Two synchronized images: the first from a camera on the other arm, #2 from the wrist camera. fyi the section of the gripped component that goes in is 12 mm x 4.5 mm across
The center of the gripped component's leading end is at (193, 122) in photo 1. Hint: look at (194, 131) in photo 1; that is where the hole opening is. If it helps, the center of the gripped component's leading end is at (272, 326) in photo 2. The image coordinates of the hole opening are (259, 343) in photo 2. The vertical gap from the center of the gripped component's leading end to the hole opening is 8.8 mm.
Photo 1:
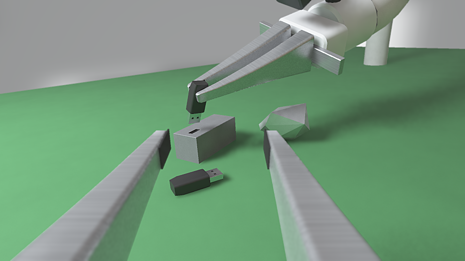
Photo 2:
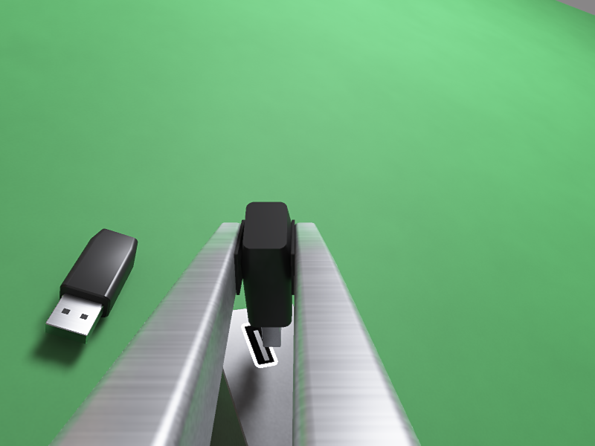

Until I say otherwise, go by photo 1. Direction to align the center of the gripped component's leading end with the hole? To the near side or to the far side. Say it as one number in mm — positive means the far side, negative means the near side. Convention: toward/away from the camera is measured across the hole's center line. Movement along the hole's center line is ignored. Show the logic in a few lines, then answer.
Photo 1: tip at (193, 122), hole at (194, 131)
Photo 2: tip at (272, 326), hole at (259, 343)
Let g be the gap along the axis, d the offset away from photo 1's camera, and s the offset to the right in photo 1
s ≈ -0.1 mm
In photo 1 it looks 8.7 mm out along the axis: 0.94 g + 0.34 d = 8.7
In photo 2 it looks 1.3 mm across the axis (right is positive): 0.99 d - 0.14 s = 1.3
Solving: g = 8.8 mm, d = 1.3 mm
Final answer: -1.3
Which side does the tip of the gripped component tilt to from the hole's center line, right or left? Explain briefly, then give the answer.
Tip at (193, 122)
30 mm back along its center line: (198, 93)
If it were straight, that would be at (189, 90)
The difference has a component of 8.4 px right
At about 1.14 px/mm, that's 8.4 / 1.14 = 7.4 mm
Its rear end leans asin(7.4 / 30) = 14° that way, so its tip points left
Final answer: Left
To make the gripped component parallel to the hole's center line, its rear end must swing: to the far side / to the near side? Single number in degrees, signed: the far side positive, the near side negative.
14
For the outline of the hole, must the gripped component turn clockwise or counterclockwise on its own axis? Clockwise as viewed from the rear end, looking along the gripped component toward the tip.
Counterclockwise
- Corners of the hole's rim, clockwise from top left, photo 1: (187, 133), (196, 128), (200, 129), (192, 133)
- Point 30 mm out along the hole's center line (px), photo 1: (190, 100)
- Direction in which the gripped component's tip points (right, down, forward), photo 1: [-0.23, 0.83, 0.51]
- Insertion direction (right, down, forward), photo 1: [0.06, 0.94, 0.35]
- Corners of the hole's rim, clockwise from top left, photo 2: (243, 326), (259, 324), (275, 362), (258, 365)
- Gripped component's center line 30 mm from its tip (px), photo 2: (267, 254)
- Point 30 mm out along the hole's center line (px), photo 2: (293, 270)
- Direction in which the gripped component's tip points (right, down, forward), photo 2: [0.00, 0.67, 0.74]
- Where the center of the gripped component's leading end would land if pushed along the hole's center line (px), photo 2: (263, 346)
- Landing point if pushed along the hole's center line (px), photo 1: (194, 130)
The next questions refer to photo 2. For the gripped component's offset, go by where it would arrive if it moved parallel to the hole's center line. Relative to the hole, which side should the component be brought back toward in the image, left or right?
Left
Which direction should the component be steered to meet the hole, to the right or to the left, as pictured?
It should be steered to the left.
